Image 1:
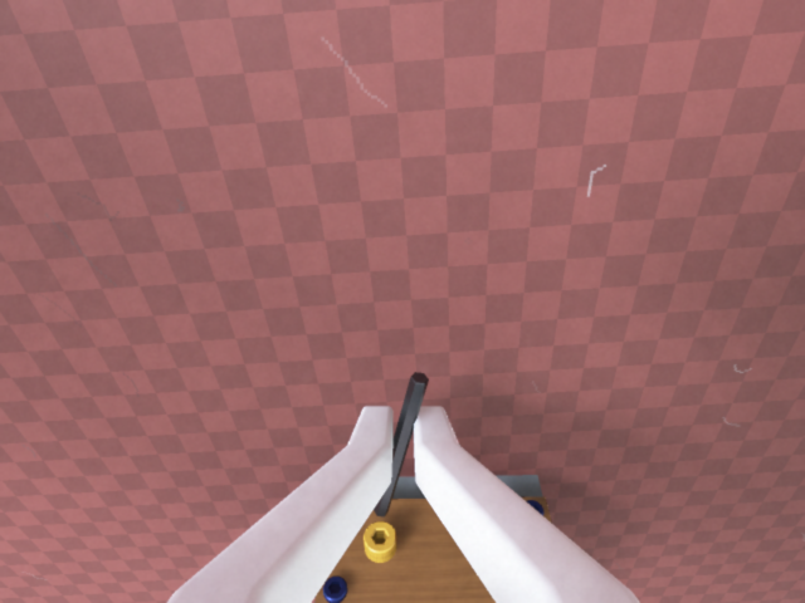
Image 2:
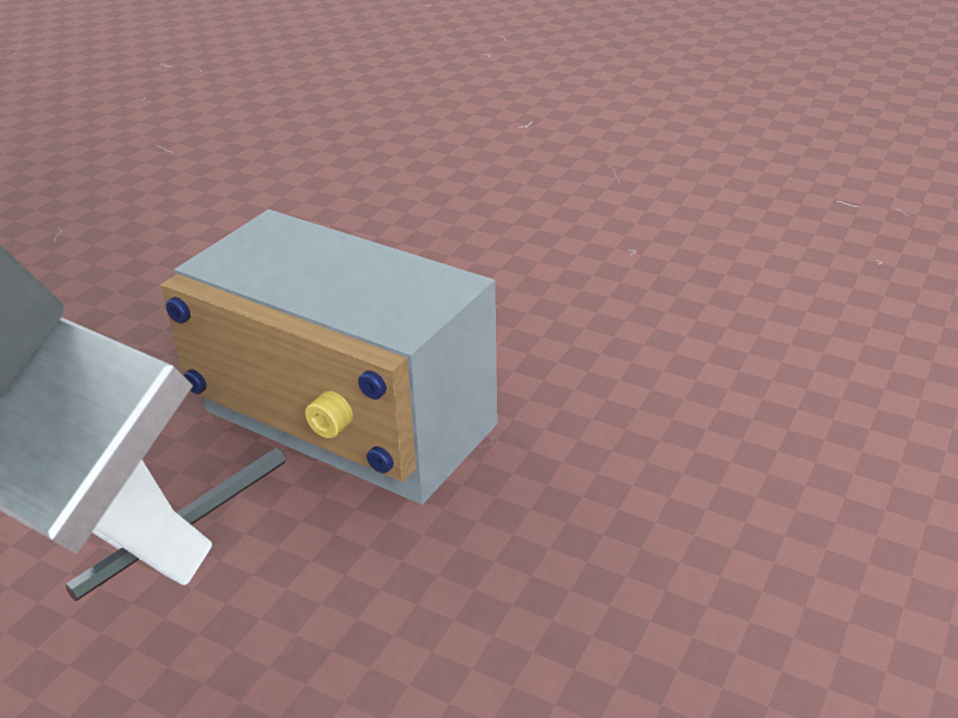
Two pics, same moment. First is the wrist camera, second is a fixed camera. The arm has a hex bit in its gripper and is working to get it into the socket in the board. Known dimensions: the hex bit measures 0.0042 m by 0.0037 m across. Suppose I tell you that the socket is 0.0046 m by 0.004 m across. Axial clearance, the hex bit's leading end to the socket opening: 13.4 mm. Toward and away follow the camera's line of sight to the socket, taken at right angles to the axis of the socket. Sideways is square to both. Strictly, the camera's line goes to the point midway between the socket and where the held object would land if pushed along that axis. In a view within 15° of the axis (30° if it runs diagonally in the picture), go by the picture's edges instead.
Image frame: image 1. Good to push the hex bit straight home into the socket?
No. Swing the hex bit's back end 11 deg left, pivoting on its tip. Shift the hex bit 1 mm left. Then slide it straight in.
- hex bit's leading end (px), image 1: (380, 510)
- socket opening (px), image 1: (380, 536)
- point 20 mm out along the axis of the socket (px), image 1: (378, 498)
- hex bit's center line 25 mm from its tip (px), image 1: (396, 455)
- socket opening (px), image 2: (320, 422)
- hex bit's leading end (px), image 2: (281, 454)
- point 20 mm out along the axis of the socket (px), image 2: (263, 472)
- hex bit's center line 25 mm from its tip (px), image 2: (188, 515)
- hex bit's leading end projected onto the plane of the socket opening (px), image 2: (318, 421)
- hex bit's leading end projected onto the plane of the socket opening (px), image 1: (382, 535)
